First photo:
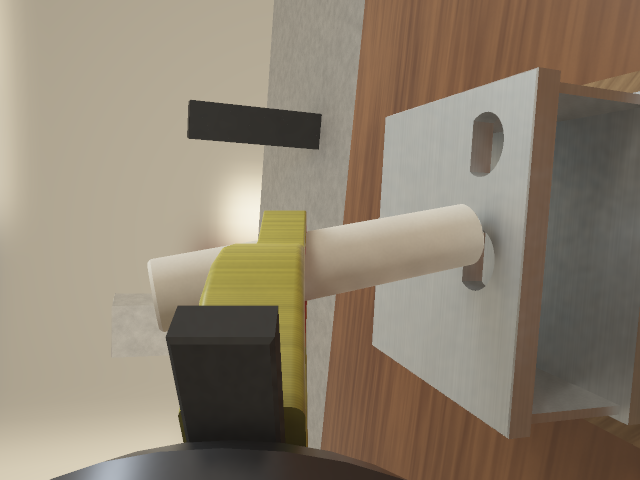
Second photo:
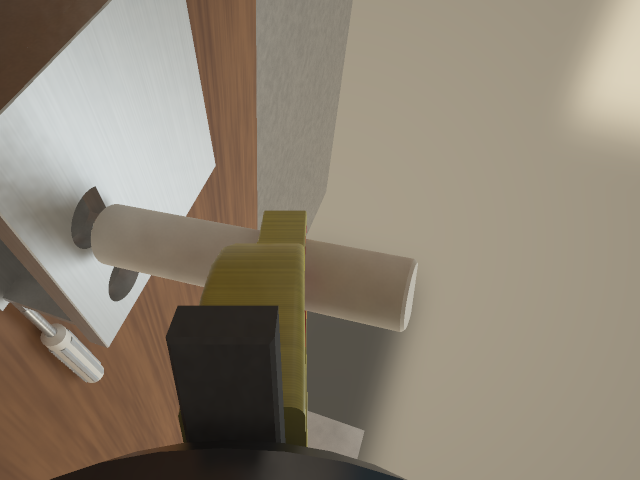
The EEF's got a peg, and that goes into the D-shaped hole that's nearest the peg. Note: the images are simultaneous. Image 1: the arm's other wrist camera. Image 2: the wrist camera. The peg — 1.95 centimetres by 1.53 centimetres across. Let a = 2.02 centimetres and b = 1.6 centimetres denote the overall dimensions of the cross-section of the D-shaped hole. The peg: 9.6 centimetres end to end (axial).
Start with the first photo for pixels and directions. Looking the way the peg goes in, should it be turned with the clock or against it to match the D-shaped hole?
Against it
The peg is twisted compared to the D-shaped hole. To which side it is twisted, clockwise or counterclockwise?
Clockwise
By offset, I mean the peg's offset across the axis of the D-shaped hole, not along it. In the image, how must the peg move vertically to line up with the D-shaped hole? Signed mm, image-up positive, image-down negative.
-7.9 mm
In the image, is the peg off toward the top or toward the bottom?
Top
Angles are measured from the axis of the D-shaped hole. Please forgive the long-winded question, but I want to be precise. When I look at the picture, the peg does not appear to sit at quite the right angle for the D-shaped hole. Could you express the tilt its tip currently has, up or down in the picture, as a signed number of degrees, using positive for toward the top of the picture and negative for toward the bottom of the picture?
+11.4°
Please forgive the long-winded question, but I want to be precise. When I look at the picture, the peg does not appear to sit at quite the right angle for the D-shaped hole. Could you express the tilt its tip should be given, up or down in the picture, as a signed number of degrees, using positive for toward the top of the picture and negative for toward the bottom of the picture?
-11.4°
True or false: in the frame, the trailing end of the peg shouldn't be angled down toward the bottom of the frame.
True
